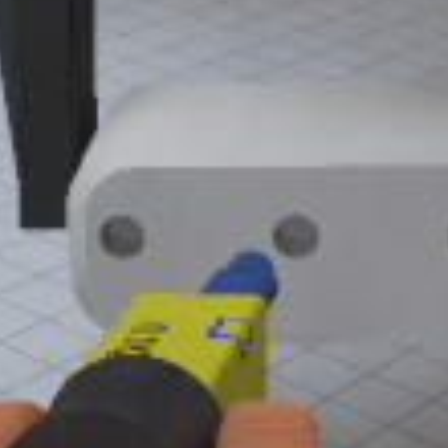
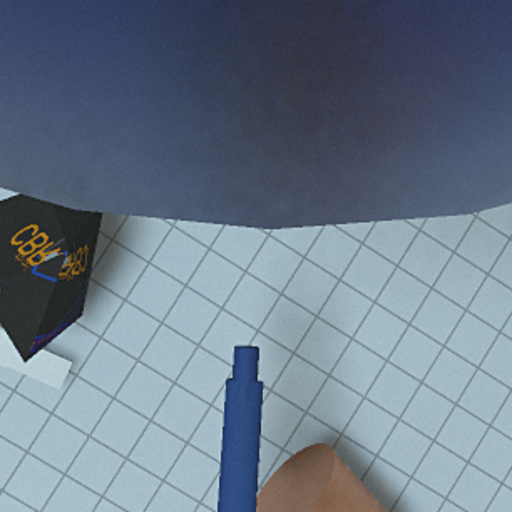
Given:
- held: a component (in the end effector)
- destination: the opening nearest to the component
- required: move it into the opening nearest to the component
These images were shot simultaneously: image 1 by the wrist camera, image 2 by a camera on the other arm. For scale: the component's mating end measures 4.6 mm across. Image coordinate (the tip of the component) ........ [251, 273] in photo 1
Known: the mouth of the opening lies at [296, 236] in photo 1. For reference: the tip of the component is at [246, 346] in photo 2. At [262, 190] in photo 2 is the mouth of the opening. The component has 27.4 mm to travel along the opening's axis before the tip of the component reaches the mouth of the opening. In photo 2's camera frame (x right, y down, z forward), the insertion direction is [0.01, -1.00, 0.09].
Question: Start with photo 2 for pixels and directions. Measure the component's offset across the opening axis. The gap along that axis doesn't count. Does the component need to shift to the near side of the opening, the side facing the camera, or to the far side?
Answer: far
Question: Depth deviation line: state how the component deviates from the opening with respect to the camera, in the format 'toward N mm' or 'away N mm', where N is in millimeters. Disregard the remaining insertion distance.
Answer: toward 5.8 mm
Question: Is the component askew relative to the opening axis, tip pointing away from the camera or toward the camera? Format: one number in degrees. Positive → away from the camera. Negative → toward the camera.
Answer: 9
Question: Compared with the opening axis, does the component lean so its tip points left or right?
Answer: Right
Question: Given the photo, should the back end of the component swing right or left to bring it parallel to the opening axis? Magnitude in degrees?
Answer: Right, 3°
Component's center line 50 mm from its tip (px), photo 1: [162, 407]
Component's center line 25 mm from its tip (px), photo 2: [237, 498]
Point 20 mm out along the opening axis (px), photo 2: [261, 298]
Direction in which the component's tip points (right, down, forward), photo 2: [0.06, -0.97, 0.24]
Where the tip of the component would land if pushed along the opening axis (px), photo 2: [248, 193]
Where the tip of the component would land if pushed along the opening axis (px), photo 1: [271, 184]
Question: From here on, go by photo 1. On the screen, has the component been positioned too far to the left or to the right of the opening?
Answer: It has been positioned too far to the left.
